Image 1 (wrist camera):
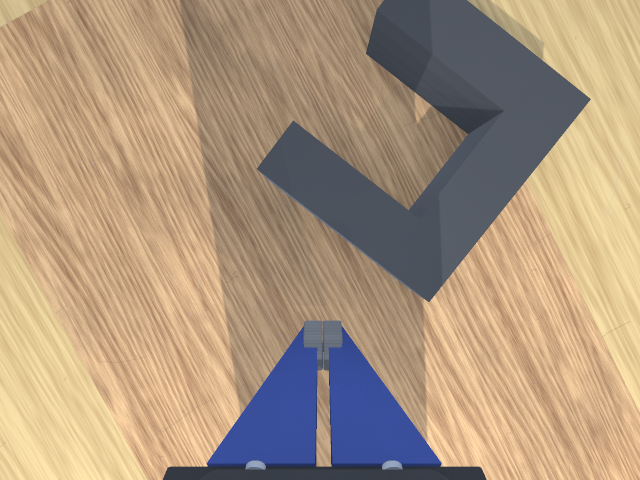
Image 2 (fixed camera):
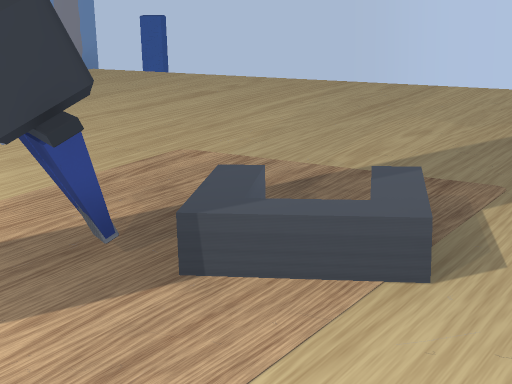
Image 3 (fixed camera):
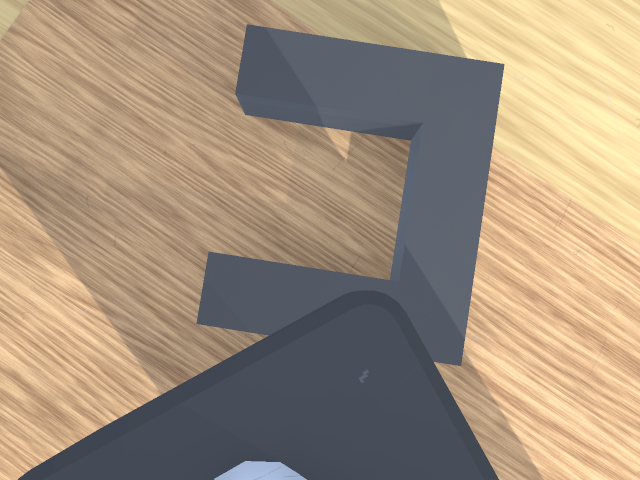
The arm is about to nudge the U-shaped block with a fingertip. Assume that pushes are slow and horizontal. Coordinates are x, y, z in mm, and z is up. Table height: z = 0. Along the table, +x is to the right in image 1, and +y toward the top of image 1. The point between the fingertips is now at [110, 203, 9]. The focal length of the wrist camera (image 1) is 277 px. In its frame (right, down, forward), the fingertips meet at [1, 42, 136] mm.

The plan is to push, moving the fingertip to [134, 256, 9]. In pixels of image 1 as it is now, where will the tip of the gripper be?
[372, 217]

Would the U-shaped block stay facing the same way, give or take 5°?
Yes.
